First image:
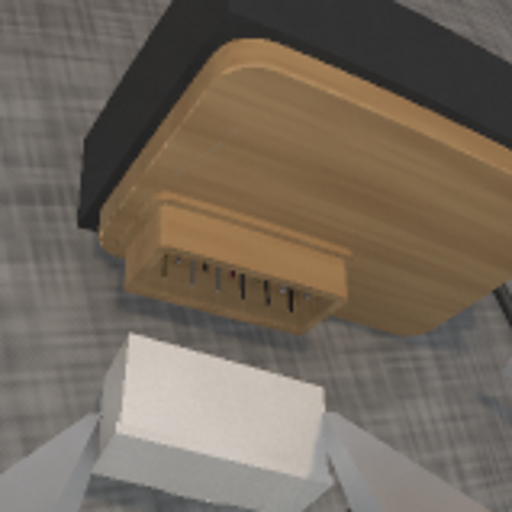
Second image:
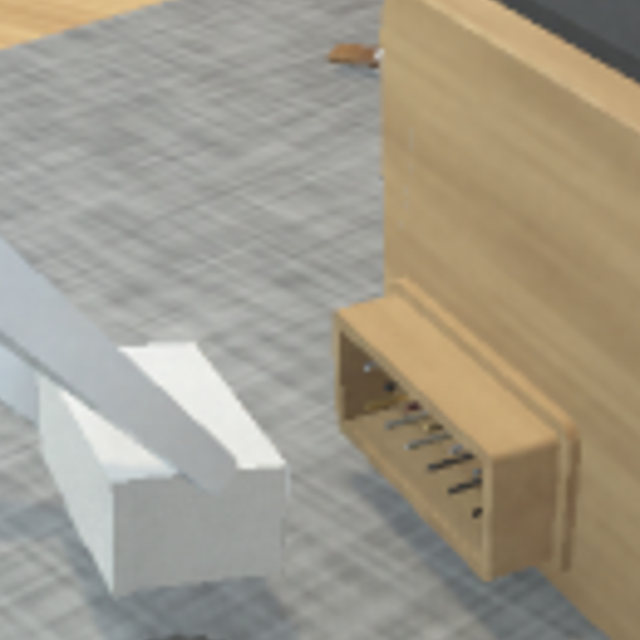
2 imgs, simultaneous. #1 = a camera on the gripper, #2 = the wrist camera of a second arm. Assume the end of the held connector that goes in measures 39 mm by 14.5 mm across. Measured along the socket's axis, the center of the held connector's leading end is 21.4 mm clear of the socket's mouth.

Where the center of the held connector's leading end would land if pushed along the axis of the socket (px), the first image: [213, 284]
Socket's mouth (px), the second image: [407, 441]

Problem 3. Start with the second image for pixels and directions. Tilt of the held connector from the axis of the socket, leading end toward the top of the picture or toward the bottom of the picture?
Down

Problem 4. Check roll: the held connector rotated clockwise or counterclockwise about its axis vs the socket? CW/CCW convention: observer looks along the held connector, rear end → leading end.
Counterclockwise
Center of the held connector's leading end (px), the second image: [237, 452]

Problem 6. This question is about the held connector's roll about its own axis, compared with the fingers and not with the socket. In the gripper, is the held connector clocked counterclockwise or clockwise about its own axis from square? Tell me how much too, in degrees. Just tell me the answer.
23.0° clockwise
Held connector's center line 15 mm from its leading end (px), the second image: [122, 462]
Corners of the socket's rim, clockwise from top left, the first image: [166, 252], [337, 301], [298, 331], [135, 288]
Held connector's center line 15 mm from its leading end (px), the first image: [212, 448]

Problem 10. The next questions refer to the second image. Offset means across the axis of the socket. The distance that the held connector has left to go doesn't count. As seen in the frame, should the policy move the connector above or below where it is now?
Below
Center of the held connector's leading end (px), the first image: [214, 380]
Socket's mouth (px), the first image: [238, 294]

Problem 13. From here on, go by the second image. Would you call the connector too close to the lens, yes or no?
No
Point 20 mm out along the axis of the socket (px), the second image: [268, 481]
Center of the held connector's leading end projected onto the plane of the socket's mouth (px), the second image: [384, 410]

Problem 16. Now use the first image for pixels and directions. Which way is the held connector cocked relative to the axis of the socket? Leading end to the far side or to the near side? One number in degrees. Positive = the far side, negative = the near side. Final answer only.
+10.2

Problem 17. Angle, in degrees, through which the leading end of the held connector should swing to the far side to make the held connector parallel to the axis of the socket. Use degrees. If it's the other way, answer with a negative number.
-10.2

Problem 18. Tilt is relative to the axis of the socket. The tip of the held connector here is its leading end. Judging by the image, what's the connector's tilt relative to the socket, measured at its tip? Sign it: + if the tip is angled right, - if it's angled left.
1.7°

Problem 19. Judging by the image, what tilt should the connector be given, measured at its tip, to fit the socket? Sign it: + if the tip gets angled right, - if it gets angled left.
-1.7°
